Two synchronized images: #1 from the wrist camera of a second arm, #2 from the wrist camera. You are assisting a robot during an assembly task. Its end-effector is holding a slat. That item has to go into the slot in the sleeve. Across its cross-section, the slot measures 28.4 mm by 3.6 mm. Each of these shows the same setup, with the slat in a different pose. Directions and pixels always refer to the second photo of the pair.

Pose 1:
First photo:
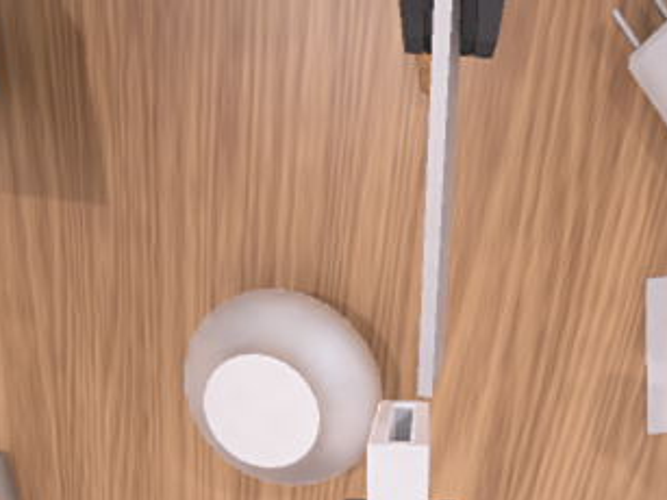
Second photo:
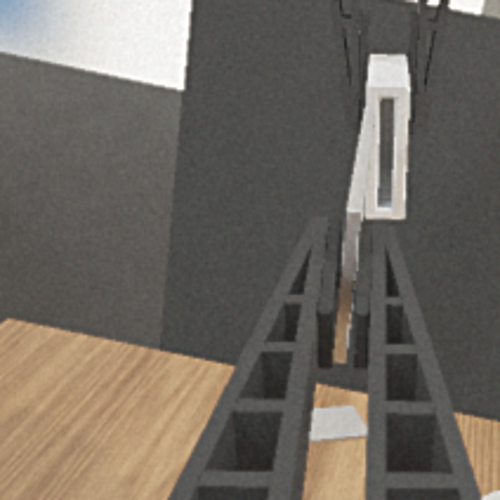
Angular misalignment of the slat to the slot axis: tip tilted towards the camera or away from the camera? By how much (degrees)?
4° away
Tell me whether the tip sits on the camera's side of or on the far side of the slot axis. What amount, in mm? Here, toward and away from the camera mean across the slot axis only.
1 mm to the camera's side
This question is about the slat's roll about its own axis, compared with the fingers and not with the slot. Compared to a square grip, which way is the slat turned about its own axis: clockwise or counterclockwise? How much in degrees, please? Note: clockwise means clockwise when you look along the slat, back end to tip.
5° clockwise
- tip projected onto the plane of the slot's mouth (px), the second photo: x=365, y=150
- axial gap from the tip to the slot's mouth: 8 mm

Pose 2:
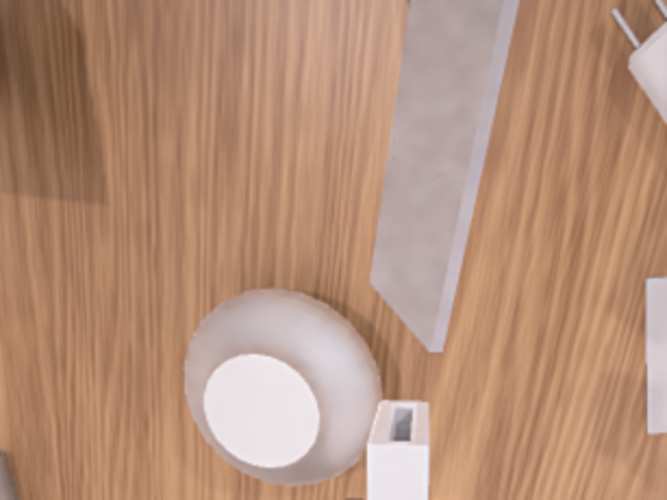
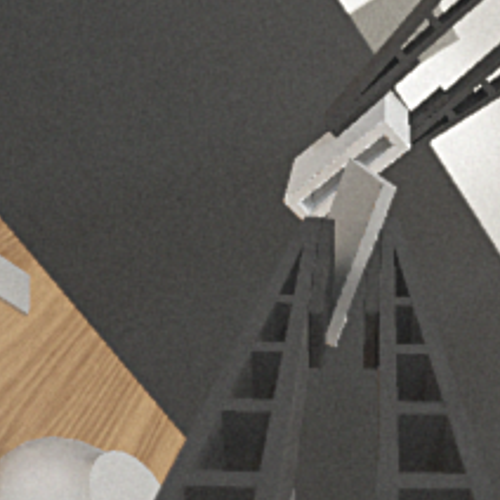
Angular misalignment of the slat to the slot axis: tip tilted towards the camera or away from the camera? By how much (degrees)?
20° away
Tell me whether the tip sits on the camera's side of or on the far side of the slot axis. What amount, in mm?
2 mm to the far side
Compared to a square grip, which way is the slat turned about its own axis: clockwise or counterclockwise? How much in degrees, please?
19° clockwise
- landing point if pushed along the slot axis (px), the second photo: x=337, y=182
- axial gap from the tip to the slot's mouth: 18 mm

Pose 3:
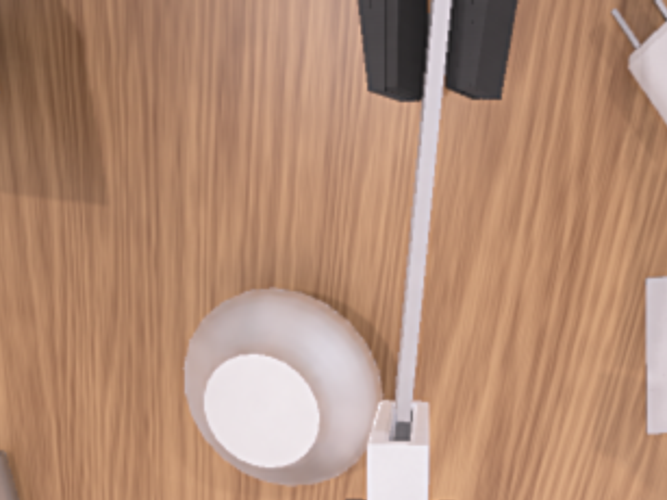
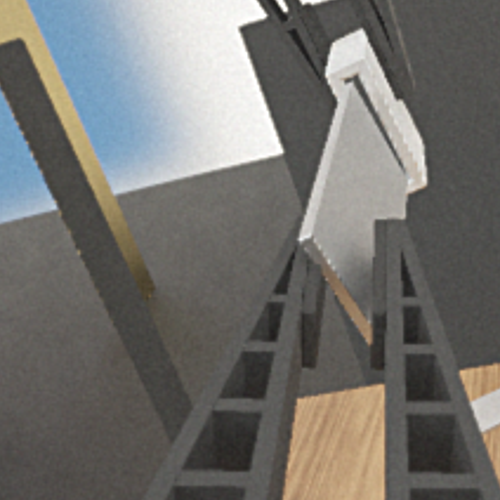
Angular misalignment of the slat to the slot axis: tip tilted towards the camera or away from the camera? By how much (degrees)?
3° towards
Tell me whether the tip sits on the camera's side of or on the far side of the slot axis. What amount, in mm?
1 mm to the camera's side
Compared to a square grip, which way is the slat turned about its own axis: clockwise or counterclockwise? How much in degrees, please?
30° counterclockwise
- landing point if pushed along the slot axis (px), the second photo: x=376, y=130
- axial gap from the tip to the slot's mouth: 3 mm
